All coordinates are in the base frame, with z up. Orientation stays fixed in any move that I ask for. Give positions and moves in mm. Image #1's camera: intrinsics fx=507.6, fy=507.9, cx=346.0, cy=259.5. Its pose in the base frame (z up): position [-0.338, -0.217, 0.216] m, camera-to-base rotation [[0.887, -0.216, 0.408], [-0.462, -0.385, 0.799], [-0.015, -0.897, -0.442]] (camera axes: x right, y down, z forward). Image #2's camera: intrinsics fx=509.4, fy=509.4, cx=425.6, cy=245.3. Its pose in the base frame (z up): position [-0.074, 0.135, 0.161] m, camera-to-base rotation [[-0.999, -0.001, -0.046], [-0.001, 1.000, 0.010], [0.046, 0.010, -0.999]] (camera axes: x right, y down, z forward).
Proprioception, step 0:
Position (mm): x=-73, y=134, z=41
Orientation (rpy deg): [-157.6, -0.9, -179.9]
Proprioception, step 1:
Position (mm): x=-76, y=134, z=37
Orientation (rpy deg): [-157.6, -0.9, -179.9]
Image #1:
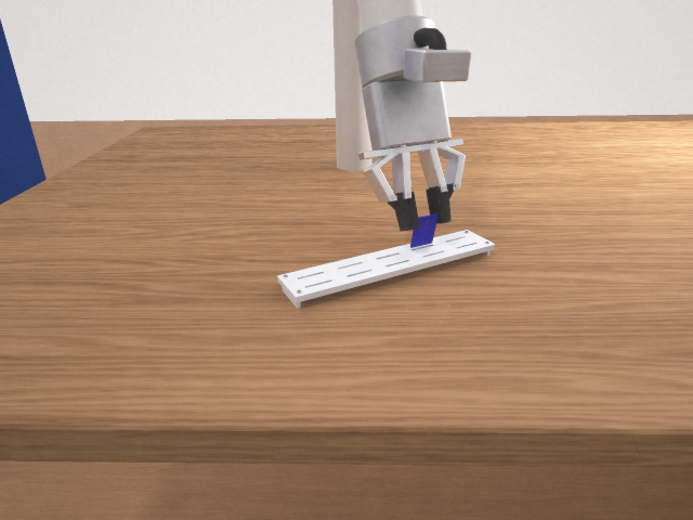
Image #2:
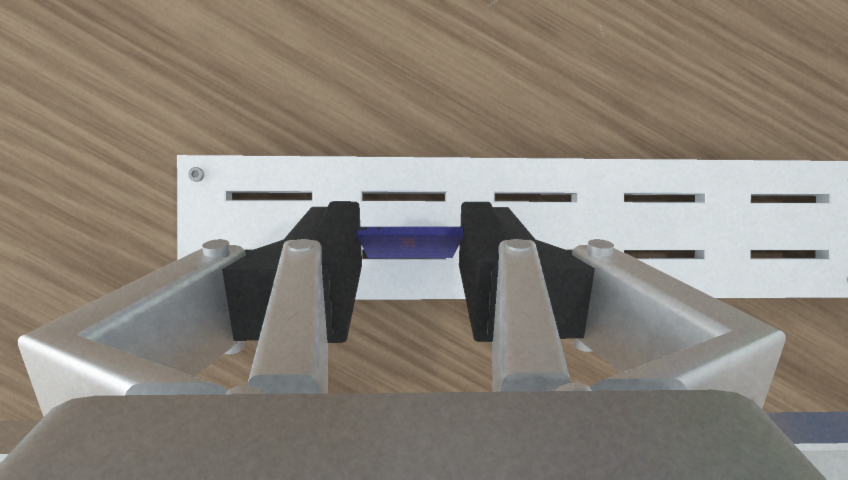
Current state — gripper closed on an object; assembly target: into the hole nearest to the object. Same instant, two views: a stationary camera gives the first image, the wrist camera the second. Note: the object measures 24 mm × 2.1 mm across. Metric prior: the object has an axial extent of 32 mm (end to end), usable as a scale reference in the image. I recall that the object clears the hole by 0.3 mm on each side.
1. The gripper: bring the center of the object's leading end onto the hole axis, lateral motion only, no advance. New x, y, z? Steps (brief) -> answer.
Now at x=-76, y=134, z=37
Move by x=2, y=0, z=0
x: -76 + 2 = -74
y: 134 + 0 = 134
z: 37 + 0 = 37
Final answer: x=-74, y=134, z=37
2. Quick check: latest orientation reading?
[-157.6, -0.9, -179.9]
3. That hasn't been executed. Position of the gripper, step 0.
x=-73, y=134, z=41
